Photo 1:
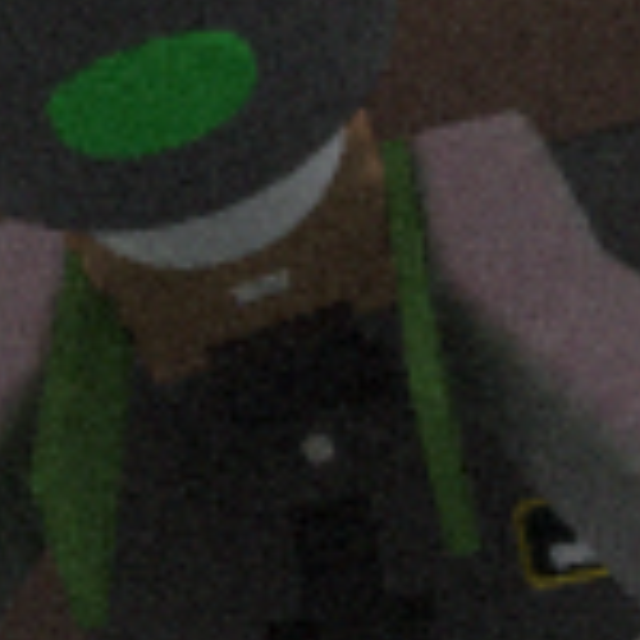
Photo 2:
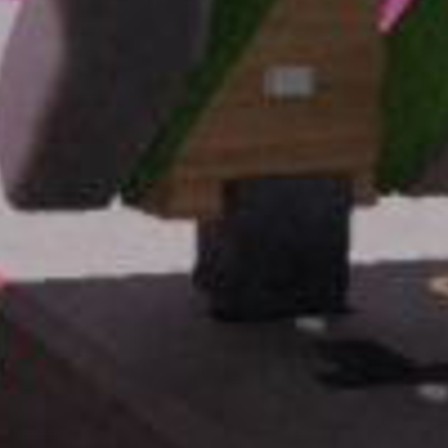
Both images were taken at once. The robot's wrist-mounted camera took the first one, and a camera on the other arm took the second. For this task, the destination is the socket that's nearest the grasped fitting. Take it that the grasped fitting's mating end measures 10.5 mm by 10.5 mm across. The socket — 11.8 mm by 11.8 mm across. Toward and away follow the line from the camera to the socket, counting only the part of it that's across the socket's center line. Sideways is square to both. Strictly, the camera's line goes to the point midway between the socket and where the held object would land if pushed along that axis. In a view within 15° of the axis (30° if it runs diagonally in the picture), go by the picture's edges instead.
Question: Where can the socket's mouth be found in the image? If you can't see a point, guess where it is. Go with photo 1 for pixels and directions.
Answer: [299, 336]
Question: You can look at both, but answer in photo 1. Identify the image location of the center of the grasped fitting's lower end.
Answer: [290, 338]
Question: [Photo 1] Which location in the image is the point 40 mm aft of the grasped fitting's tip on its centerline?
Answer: [174, 82]
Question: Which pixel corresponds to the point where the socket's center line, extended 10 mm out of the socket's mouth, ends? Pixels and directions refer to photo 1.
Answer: [275, 283]
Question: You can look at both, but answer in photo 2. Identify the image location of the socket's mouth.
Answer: [259, 300]
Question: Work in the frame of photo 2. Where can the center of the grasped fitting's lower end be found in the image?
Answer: [253, 298]
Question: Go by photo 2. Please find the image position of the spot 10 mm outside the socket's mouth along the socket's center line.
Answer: [266, 173]
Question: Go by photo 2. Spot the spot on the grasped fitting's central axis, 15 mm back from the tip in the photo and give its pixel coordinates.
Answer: [262, 106]
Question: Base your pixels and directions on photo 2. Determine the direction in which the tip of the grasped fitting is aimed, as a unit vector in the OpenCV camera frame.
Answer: [-0.05, 0.98, 0.20]
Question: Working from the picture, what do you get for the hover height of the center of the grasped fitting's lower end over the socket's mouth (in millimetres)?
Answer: 0.2 mm
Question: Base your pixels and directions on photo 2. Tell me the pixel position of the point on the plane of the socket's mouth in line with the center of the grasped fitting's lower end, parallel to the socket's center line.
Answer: [252, 300]
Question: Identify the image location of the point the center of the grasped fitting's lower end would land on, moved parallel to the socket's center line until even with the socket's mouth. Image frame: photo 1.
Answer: [291, 339]
